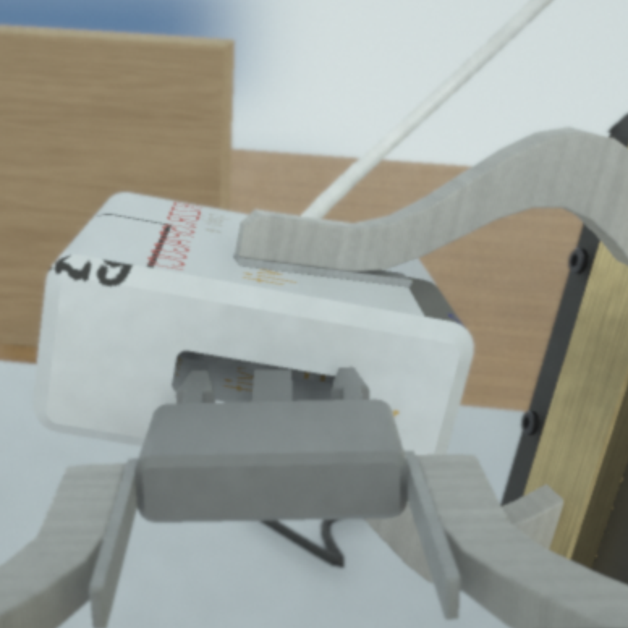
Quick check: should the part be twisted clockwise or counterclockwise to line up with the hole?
clockwise
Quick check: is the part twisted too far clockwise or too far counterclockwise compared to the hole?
counterclockwise
